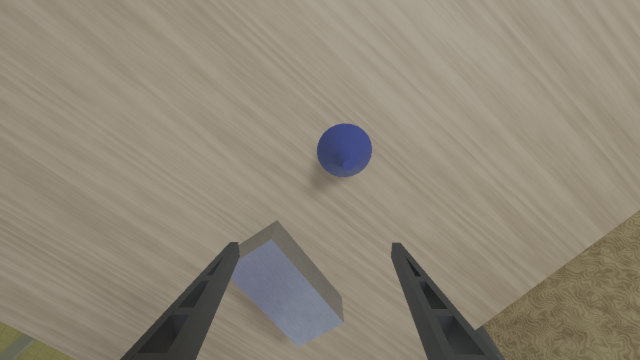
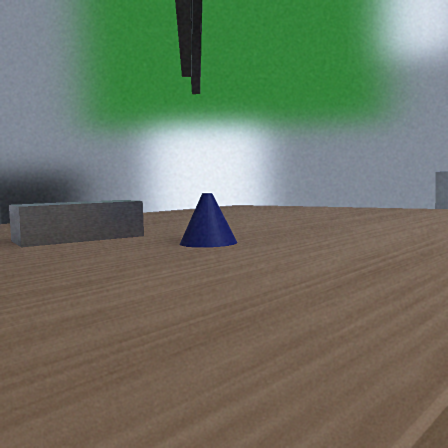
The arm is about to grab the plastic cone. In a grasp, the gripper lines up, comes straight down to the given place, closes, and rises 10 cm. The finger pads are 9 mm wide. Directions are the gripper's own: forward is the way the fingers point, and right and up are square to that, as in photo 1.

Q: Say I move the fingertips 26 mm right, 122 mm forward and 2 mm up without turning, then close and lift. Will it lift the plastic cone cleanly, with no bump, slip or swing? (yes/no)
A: no
